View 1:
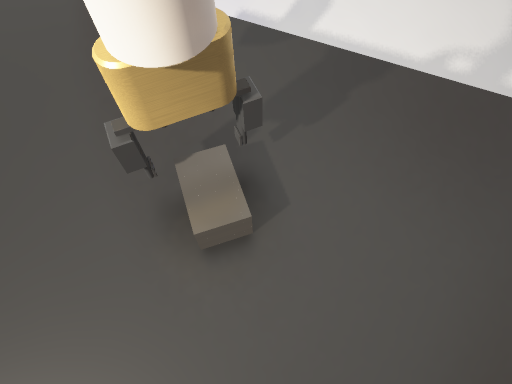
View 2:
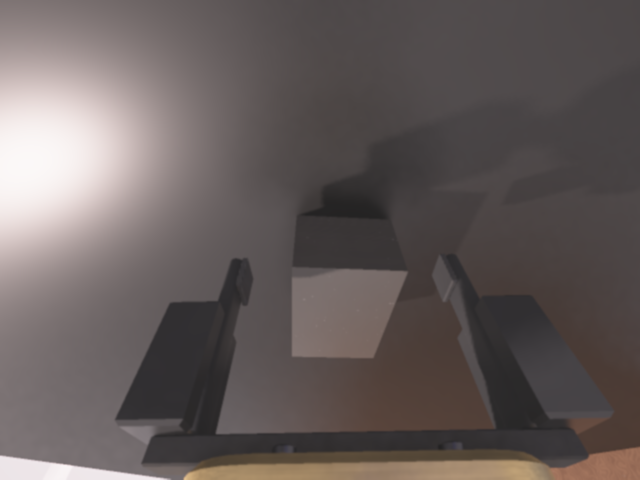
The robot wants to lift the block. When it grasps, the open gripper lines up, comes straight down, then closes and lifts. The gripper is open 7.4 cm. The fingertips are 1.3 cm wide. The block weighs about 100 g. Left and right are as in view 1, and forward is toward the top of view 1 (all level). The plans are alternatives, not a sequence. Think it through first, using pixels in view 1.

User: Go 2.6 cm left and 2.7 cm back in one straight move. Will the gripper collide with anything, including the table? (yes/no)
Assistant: Path of the gripper's tip: (197, 155) to (163, 183)
Height above the table: 3.1 cm to 3.1 cm
After 1.3 cm, a finger hits the block at (225, 146).
Answer: yes

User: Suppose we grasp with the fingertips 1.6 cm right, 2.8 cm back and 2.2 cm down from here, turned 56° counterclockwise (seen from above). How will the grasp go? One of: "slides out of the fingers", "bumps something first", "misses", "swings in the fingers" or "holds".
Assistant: Open fingertips: (206, 235) and (226, 161)
Their height above the table: 0.8 cm
Way in: a finger hits the block at (225, 144).
Answer: bumps something first

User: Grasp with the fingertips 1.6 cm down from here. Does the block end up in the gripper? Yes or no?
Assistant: Open fingertips: (160, 180) and (238, 152)
Their height above the table: 1.5 cm
Way in: clear.
The fingers overlap it by 1.9 cm from their tips.
Width at the pads: 4.5 cm
Once gripped, the pads press on it head-on.
Weight: about 100 g
Center of mass: (213, 196), 3.4 cm horizontally from the middle of where it's gripped
The pads can hold that.
Answer: Yes

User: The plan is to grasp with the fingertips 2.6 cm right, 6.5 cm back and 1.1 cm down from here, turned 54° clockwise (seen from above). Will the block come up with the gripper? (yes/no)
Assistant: Open fingertips: (187, 210) and (266, 253)
Their height above the table: 2.0 cm
Way in: a finger hits the block at (184, 201).
Answer: no

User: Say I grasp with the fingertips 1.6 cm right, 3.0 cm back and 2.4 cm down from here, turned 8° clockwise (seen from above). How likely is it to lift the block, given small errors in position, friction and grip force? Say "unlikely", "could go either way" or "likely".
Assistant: Open fingertips: (175, 210) and (257, 189)
Their height above the table: 0.7 cm
Way in: clear.
The fingers overlap it by 2.7 cm from their tips.
Width at the pads: 4.6 cm
Once gripped, the pads press on it head-on.
Weight: about 100 g
Center of mass: (213, 196), 0.1 cm horizontally from the middle of where it's gripped
The pads can hold that.
Answer: likely

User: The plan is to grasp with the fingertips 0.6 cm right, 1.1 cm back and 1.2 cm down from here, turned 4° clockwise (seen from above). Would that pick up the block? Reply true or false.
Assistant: Open fingertips: (164, 186) and (246, 161)
Their height above the table: 1.9 cm
Way in: clear.
The fingers overlap it by 1.5 cm from their tips.
Width at the pads: 4.5 cm
Once gripped, the pads press on it head-on.
Weight: about 100 g
Center of mass: (213, 196), 2.2 cm horizontally from the middle of where it's gripped
The pads can hold that.
Answer: true

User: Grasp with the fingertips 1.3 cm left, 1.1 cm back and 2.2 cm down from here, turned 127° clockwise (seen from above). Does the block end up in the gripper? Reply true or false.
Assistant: Open fingertips: (171, 217) and (198, 147)
Their height above the table: 0.9 cm
Way in: clear.
The fingers overlap it by 2.5 cm from their tips.
They meet a corner or a slope.
That's too steep for friction to hold.
Answer: false

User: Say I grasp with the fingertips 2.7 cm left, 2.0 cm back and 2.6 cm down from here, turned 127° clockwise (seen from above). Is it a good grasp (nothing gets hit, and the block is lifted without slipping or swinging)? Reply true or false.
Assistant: Open fingertips: (156, 228) and (184, 157)
Their height above the table: 0.4 cm
Way in: clear.
The fingers overlap it by 2.9 cm from their tips.
They meet a corner or a slope.
That's too steep for friction to hold.
Answer: false
